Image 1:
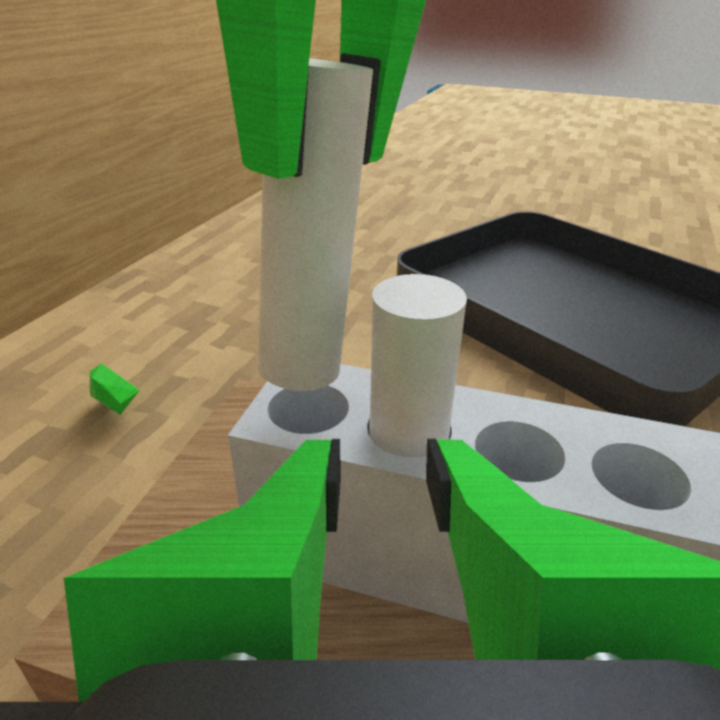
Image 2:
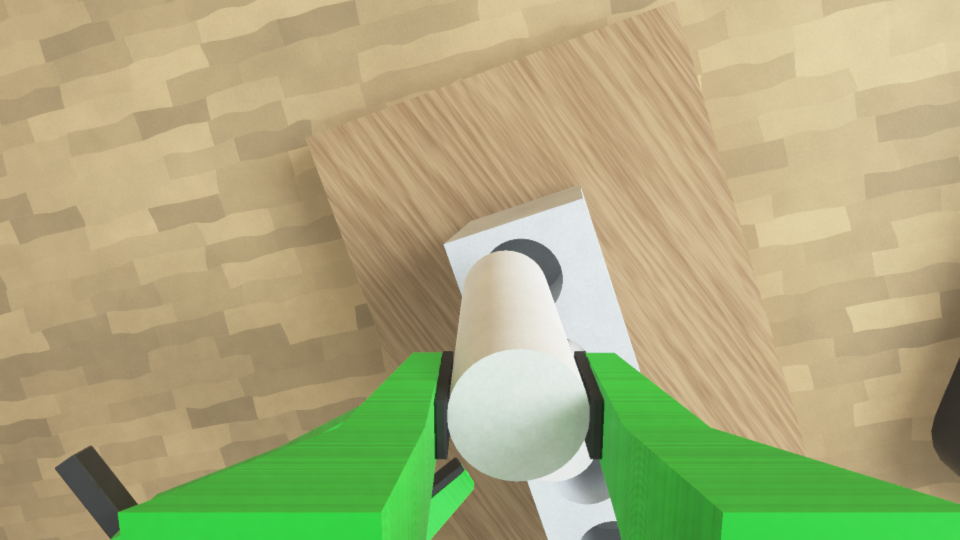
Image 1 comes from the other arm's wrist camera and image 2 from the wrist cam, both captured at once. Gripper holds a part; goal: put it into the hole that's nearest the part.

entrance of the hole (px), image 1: (308, 406)
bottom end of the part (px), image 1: (298, 370)
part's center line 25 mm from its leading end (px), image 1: (304, 295)
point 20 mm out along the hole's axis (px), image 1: (305, 355)
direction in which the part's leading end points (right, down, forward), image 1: [-0.11, 0.86, 0.50]
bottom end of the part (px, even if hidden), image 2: (505, 291)
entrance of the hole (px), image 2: (521, 279)
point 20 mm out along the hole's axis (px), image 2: (516, 293)
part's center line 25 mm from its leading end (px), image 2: (507, 316)
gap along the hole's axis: 16.6 mm
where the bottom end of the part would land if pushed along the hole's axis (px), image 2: (510, 279)
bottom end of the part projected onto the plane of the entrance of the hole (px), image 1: (301, 412)
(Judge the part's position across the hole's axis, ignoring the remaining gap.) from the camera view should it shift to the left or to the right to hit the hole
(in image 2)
to the right
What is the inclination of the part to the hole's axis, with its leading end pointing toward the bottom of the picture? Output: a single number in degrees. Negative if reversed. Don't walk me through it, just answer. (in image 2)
-2
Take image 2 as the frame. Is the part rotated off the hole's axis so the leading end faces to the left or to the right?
left
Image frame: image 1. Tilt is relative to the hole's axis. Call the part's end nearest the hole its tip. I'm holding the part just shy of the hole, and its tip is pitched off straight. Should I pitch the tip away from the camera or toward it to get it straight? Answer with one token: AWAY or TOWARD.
AWAY
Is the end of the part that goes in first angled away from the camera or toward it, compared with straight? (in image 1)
toward
